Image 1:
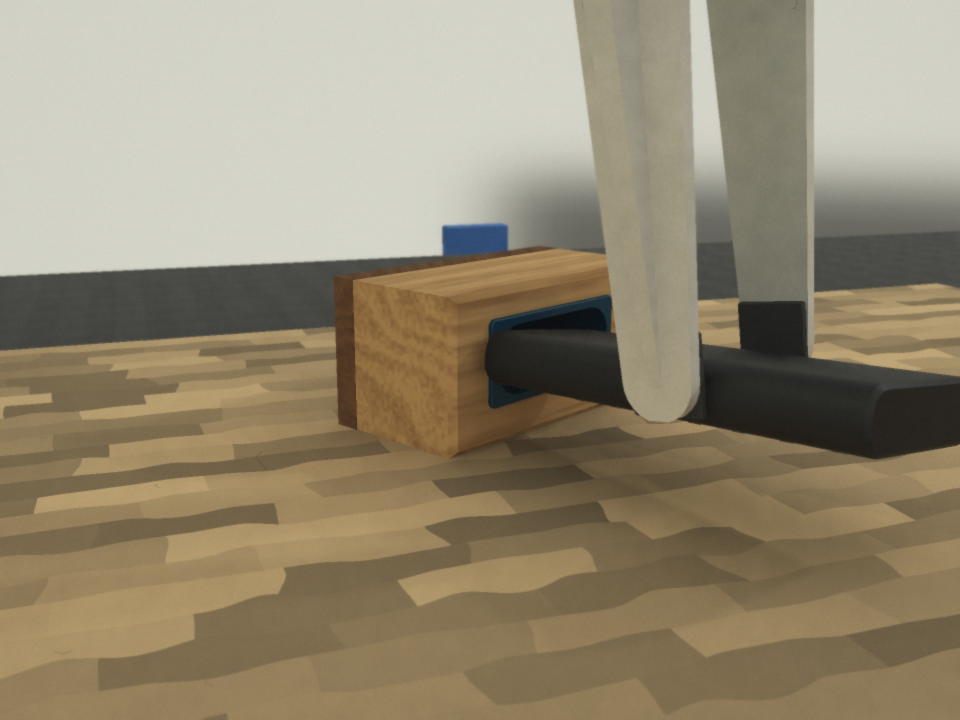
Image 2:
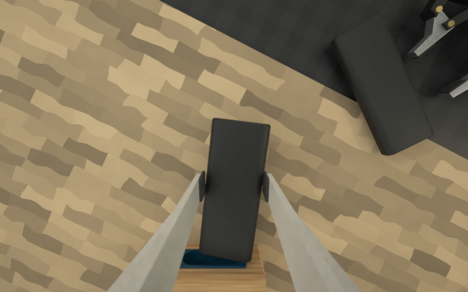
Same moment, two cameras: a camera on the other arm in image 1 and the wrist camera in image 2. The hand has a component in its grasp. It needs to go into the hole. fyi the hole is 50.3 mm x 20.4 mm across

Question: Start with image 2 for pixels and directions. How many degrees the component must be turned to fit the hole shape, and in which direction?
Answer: 8° counterclockwise
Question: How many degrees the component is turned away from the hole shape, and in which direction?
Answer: 8° clockwise
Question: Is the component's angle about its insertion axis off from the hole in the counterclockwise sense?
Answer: No.
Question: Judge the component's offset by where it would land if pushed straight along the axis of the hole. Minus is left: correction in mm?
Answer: -10 mm
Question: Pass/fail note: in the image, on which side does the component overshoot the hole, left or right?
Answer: Right
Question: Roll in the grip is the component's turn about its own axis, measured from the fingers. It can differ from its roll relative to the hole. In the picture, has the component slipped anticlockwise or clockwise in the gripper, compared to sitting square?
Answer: clockwise
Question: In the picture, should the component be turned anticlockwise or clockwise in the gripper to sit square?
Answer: anticlockwise
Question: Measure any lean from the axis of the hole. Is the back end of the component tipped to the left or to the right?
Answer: right
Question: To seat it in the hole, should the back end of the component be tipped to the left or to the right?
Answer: left
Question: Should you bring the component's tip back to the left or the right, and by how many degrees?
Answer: The right, 6°
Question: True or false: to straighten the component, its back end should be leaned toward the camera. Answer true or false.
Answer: false
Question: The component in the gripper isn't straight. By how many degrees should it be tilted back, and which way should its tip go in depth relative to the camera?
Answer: 5°, tip toward the camera
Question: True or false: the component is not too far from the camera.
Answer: True
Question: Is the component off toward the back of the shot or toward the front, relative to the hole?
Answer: Toward the front
